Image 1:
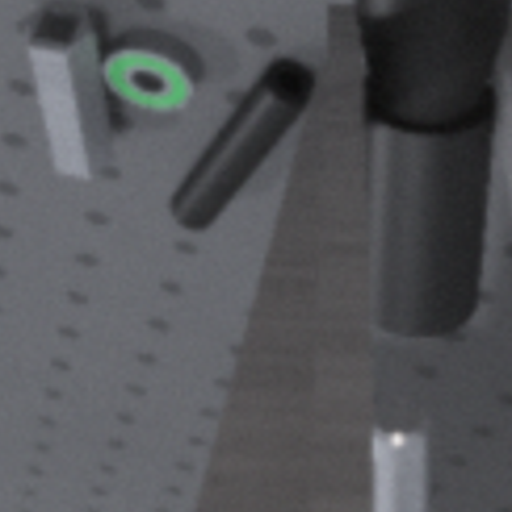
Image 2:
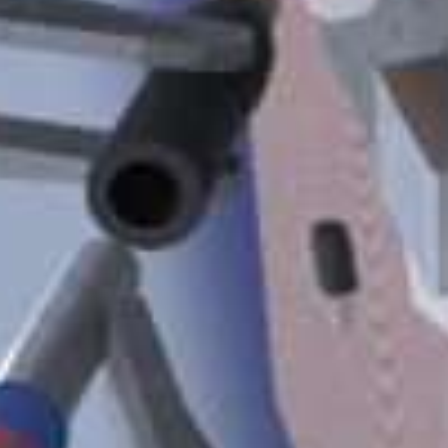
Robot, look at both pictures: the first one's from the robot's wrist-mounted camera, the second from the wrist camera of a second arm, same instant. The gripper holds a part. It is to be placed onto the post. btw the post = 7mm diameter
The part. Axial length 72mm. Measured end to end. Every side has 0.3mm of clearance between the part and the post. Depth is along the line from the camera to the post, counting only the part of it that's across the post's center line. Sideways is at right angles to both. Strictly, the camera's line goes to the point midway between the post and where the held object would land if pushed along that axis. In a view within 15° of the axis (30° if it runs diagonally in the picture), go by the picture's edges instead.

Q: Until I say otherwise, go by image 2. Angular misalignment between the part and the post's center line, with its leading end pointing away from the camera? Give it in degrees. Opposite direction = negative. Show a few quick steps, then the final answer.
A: Leading end at (144, 195)
50 mm back along its center line: (220, 49)
If it were straight, that would be at (219, 64)
The difference has a component of 13.9 px toward the camera
At about 7.79 px/mm, that's 13.9 / 7.79 = 1.8 mm
Its back end leans asin(1.8 / 50) = 2° that way, so its leading end points away from the camera
Answer: 2
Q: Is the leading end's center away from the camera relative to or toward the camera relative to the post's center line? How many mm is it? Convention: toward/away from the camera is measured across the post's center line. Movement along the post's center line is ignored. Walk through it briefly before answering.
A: Image 2: leading end at (144, 195), post at (106, 270)
Image 1: leading end at (415, 295), post at (397, 414)
Let g be the gap along the axis, d the offset away from image 2's camera, and s the offset to the right in image 2
s ≈ -0.5 mm
In image 2 it looks 8.5 mm out along the axis: 0.43 g - 0.91 d = 8.5
In image 1 it looks 11.4 mm out along the axis: 0.69 g - 0.31 d + 0.65 s = 11.4
Solving: g = 16.2 mm, d = -1.7 mm
Answer: 1.7 mm toward
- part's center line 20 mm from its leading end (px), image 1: (425, 131)
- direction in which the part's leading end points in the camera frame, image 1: [0.00, 0.85, 0.52]
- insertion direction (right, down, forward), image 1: [0.04, 0.85, 0.52]
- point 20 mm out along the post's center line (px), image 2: (147, 198)
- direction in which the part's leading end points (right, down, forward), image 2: [-0.33, 0.44, -0.83]
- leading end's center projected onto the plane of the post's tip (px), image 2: (110, 253)
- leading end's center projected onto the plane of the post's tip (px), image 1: (414, 412)
